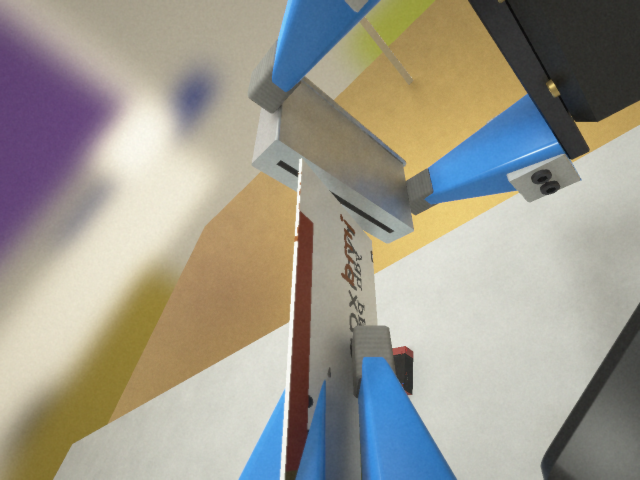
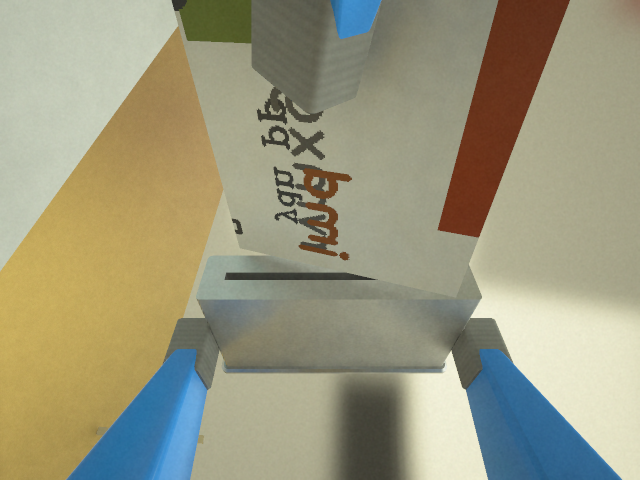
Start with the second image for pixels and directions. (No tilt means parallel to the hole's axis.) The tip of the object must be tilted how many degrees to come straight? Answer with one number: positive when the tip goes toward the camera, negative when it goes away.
-2°
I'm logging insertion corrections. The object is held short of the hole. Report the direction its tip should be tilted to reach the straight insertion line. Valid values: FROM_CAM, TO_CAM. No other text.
FROM_CAM
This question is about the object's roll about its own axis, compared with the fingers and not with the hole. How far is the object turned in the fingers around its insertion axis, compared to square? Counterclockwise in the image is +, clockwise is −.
28°
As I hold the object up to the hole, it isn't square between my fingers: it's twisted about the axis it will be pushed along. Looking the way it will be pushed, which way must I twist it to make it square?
Clockwise
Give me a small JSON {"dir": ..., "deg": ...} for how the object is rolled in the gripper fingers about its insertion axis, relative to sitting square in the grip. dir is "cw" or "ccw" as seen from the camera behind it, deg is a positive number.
{"dir": "ccw", "deg": 28}
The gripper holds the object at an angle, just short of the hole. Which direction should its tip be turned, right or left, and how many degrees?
Left, 2 degrees
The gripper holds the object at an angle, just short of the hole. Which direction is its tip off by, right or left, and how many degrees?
Right, 2 degrees
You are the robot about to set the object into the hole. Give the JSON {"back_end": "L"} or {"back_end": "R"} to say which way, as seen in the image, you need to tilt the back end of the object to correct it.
{"back_end": "R"}
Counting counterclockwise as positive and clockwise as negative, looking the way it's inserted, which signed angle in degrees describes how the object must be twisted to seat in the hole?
19°
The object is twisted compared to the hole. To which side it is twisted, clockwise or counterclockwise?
Clockwise
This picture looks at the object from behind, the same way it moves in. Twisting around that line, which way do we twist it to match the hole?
Counterclockwise.
